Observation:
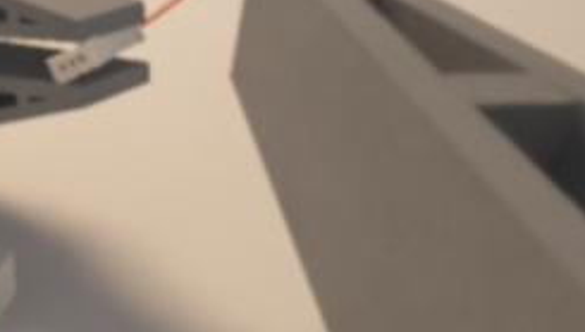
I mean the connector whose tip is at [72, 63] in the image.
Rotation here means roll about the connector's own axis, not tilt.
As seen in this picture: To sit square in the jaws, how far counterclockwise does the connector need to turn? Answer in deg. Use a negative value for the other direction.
-25
